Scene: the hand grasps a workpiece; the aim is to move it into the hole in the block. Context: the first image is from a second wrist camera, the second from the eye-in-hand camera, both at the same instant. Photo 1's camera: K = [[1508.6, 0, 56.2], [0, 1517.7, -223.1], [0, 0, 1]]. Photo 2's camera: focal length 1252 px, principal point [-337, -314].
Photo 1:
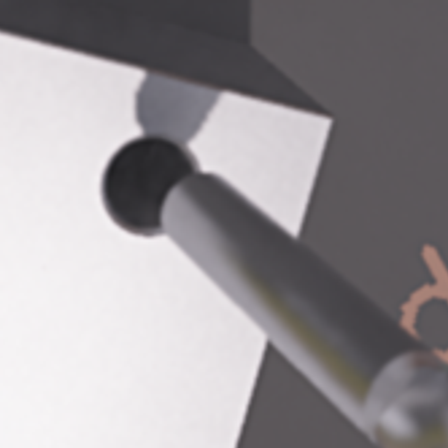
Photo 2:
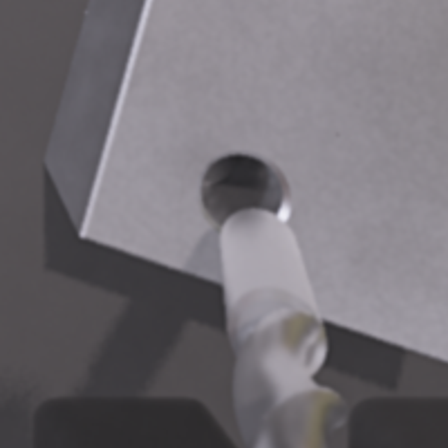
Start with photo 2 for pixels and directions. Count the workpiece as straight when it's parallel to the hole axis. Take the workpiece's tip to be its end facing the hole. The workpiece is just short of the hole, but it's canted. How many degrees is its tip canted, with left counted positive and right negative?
-13.9°
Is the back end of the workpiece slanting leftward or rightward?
It slants leftward.
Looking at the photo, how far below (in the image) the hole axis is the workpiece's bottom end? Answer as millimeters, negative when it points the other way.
1
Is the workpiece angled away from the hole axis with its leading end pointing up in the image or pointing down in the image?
down
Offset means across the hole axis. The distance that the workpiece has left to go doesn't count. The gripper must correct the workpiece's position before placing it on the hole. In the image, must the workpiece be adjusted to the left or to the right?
To the right
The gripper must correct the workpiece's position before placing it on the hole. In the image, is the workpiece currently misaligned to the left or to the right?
To the left
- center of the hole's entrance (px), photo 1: [151, 185]
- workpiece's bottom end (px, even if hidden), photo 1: [195, 207]
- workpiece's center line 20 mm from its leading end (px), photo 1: [332, 331]
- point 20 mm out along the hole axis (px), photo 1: [209, 275]
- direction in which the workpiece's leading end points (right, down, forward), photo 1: [-0.38, -0.17, 0.91]
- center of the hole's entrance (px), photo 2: [243, 195]
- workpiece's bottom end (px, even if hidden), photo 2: [258, 244]
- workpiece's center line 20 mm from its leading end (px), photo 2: [269, 301]
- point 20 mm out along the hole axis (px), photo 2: [311, 270]
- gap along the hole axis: 10 mm
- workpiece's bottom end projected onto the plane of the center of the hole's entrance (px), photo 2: [228, 209]
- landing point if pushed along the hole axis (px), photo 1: [168, 168]
